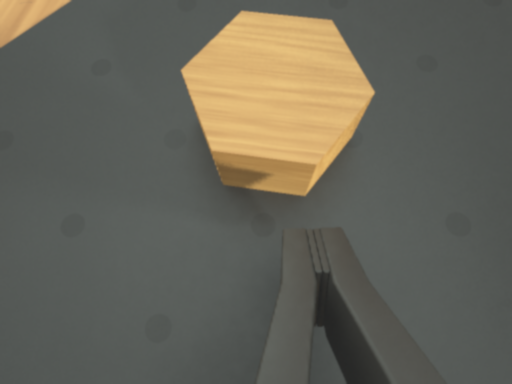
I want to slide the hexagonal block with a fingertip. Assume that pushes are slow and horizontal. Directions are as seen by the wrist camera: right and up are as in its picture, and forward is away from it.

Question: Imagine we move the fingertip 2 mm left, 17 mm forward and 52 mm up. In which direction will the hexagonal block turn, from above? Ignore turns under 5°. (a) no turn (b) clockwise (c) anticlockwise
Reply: c
